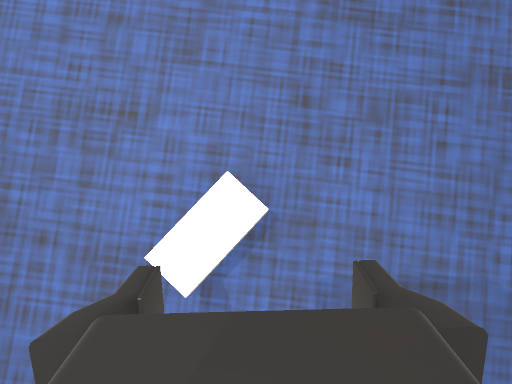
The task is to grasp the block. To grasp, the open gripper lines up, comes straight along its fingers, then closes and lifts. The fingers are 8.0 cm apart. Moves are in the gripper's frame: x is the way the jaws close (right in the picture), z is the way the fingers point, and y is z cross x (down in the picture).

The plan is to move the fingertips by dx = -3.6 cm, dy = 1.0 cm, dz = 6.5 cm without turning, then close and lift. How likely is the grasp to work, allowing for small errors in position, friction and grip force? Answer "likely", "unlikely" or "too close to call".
likely
